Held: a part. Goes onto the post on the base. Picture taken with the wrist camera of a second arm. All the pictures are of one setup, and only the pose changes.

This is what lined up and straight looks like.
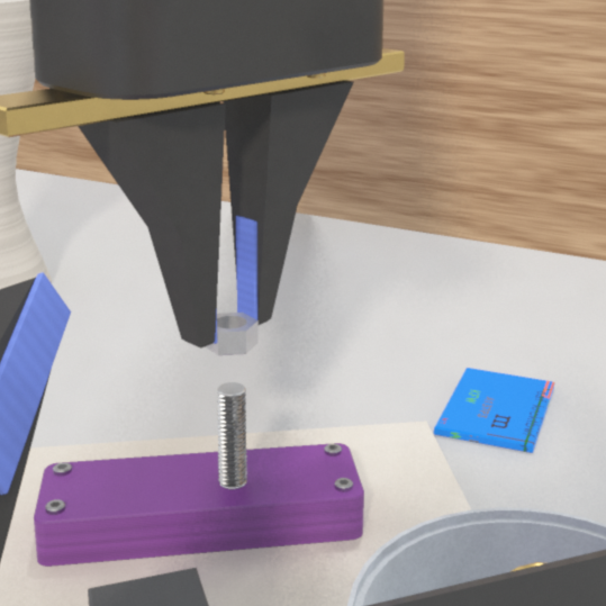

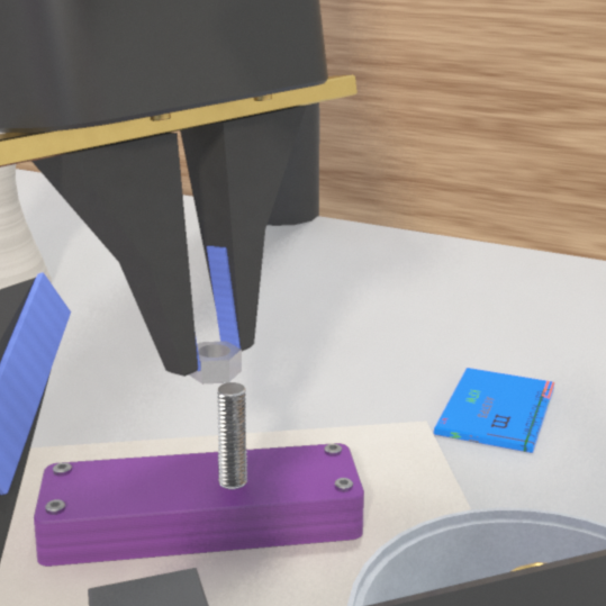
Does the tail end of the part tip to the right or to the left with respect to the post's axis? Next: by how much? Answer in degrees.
0.2 degrees right

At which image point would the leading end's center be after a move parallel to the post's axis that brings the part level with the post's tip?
[214, 383]

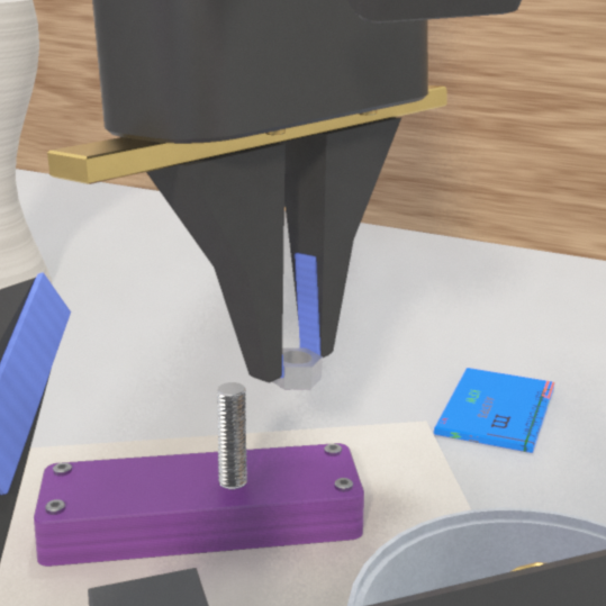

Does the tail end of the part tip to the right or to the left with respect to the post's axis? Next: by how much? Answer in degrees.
2.8 degrees right

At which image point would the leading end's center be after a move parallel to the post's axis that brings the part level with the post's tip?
[294, 383]

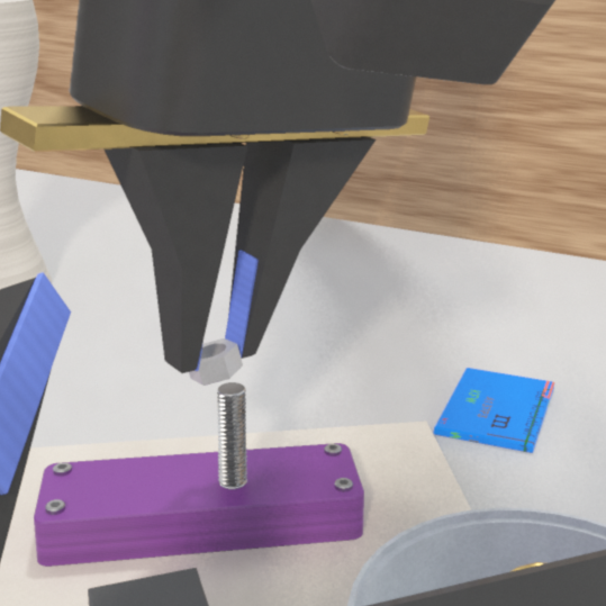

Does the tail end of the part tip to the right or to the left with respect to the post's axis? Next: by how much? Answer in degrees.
14.1 degrees left

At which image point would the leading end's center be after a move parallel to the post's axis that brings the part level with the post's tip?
[217, 384]

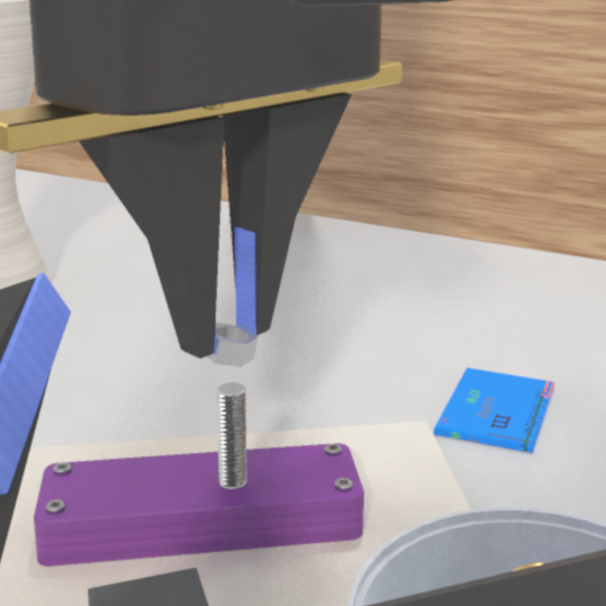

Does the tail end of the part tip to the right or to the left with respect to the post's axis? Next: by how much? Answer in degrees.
11.7 degrees right

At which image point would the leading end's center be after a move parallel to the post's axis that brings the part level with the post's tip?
[227, 386]

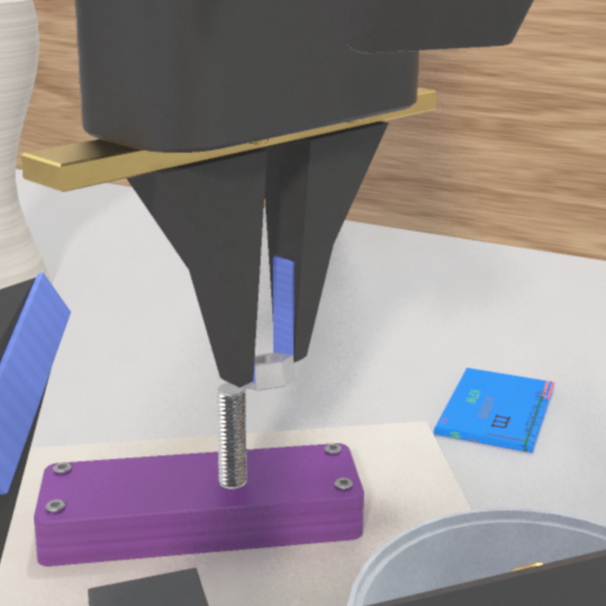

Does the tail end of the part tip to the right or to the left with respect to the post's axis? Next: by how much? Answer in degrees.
6.7 degrees left

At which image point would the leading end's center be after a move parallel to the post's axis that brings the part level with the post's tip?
[269, 389]

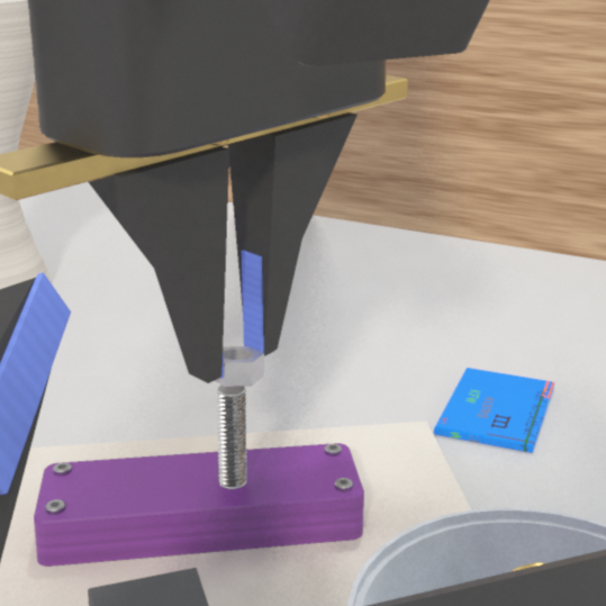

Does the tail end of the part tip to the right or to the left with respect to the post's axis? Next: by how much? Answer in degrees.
1.5 degrees right

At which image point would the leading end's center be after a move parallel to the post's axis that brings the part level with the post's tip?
[236, 388]
